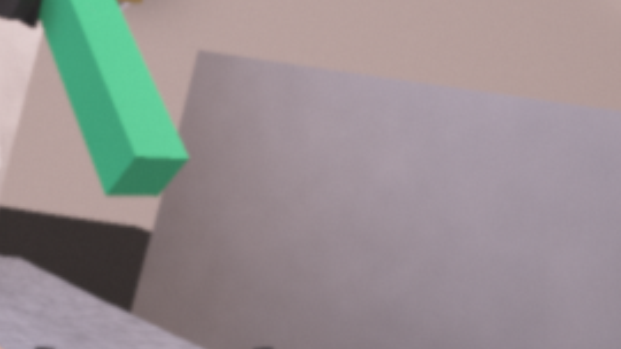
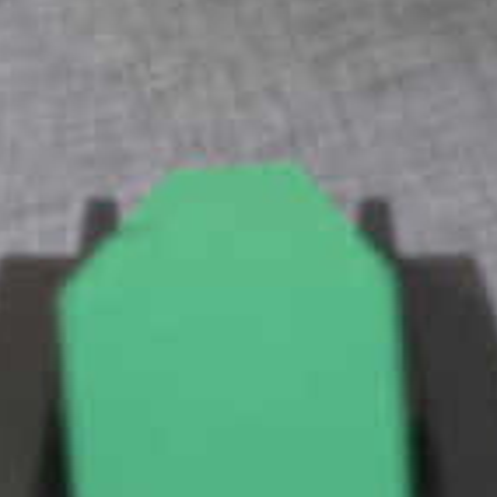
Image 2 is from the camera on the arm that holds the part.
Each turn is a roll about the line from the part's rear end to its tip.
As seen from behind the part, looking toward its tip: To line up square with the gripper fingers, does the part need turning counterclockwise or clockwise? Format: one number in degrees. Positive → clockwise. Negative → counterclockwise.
+4

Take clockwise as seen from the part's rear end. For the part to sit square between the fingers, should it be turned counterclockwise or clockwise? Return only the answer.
clockwise

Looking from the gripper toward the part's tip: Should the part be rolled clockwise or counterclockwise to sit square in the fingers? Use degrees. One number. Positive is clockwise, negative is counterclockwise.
+4

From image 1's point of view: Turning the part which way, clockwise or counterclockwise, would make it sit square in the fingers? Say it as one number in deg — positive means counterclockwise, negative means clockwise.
+4
